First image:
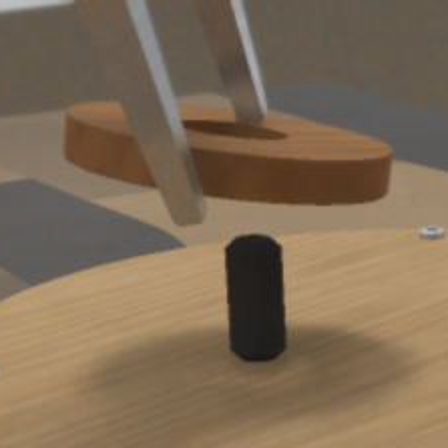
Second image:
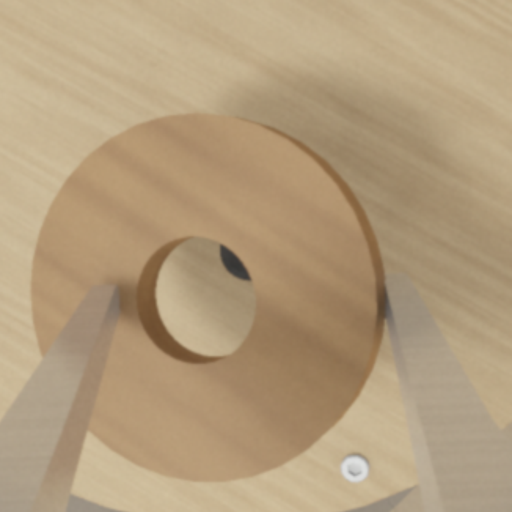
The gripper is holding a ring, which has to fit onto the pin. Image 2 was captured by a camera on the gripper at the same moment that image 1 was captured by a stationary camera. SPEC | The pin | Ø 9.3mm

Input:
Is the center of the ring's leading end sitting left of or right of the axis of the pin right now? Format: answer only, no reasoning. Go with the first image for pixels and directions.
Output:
left
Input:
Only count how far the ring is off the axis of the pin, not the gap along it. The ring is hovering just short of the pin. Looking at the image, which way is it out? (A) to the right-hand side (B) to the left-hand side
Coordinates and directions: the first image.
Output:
B
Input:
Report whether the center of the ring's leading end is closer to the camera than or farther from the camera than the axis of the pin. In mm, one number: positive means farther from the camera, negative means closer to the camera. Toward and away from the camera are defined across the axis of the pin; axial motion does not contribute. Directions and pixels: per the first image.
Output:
3.9
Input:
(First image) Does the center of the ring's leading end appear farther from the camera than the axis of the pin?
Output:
yes
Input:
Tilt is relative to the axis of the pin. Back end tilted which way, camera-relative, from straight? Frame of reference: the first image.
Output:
Away from the camera.
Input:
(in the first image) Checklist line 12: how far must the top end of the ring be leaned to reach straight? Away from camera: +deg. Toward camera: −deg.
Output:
-3°
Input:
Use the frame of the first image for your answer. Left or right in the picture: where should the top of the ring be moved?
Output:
Left
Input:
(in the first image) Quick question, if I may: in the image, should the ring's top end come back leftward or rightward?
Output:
It should come back 8° leftward.
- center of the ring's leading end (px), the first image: [228, 173]
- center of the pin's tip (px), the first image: [252, 238]
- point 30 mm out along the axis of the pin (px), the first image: [243, 52]
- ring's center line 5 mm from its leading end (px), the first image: [231, 142]
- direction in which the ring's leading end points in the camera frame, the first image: [-0.14, 0.95, 0.27]
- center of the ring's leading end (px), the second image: [212, 295]
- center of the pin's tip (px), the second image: [246, 253]
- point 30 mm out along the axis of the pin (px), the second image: [192, 298]
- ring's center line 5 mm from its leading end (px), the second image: [200, 299]
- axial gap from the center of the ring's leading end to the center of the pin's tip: 10.0 mm
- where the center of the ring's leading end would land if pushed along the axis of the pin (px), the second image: [229, 280]
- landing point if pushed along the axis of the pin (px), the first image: [231, 233]
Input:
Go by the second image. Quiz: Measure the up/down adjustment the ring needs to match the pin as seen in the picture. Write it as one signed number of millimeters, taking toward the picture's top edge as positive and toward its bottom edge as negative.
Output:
+4.4 mm
